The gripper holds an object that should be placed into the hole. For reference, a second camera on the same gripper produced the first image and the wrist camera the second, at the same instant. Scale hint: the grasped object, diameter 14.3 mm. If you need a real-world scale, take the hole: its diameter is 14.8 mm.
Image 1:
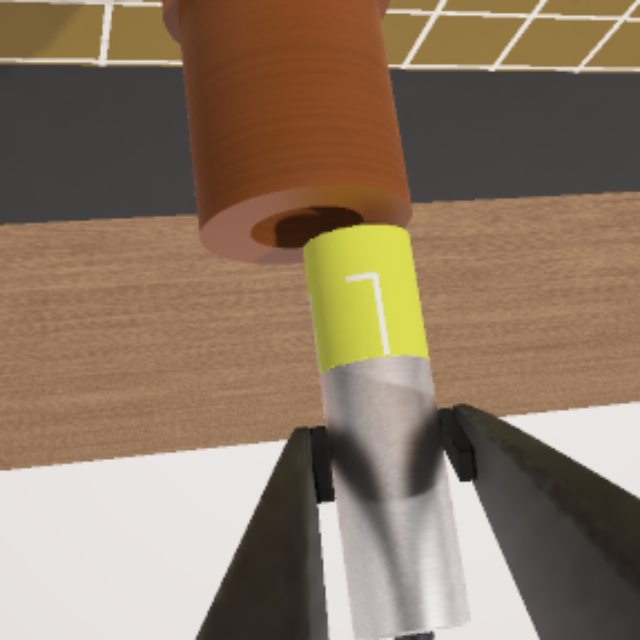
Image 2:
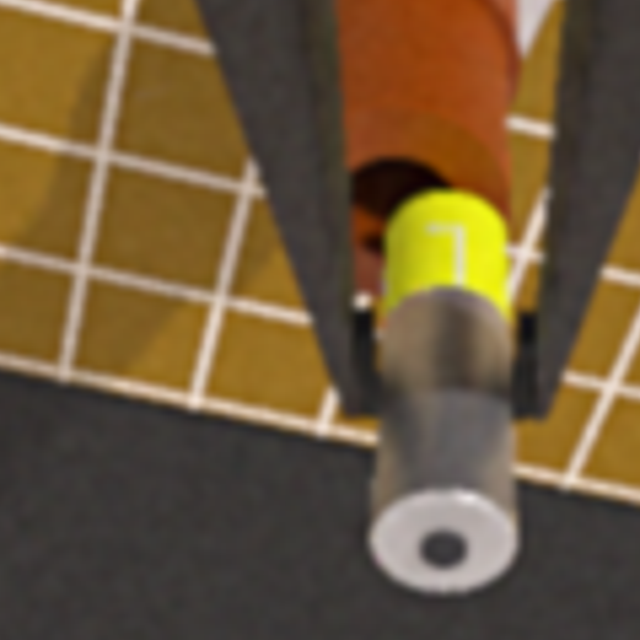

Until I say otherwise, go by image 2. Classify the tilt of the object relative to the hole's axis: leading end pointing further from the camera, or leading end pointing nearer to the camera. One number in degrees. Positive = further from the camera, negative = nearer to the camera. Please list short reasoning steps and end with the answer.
If it were straight, the object would be seen about 35° from end-on
It's seen about 37° from end-on
Its back end leans 37 - 35 = 2° further from the camera, so its leading end points nearer to the camera
Final answer: -2
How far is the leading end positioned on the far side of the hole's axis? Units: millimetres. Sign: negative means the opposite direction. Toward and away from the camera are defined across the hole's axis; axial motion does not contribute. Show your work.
Image 2: leading end at [446, 239], hole at [395, 207]
Image 1: leading end at [355, 240], hole at [307, 228]
Let g be the gap along the axis, d the offset away from image 2's camera, and s the offset to the right in image 2
s ≈ 6.3 mm
In image 2 it looks 3.5 mm out along the axis: 0.57 g + 0.82 d - 0.02 s = 3.5
In image 1 it looks 2.5 mm out along the axis: 0.94 g + 0.35 d + 0.01 s = 2.5
Solving: g = 1.3 mm, d = 3.5 mm
Final answer: 3.5
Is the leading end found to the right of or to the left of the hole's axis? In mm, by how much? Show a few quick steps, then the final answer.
Leading end at [446, 239], hole at [395, 207]
Gap along the axis ≈ 1.3 mm
Pushed straight in, it lands at [447, 233]
Its miss has a component of 52.1 px to the right
Scale that way ≈ 8.33 px/mm
Offset = 52.1 / 8.33 = 6.3 mm
Final answer: Right, 6.3 mm
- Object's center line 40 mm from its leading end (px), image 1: [400, 547]
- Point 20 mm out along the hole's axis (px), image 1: [327, 377]
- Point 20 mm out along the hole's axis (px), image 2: [390, 310]
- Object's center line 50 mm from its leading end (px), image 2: [443, 545]
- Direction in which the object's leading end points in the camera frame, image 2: [0.03, -0.68, 0.73]
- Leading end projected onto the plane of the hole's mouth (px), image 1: [354, 231]
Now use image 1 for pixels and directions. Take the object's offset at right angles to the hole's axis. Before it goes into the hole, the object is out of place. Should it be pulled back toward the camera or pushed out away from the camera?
Pulled back
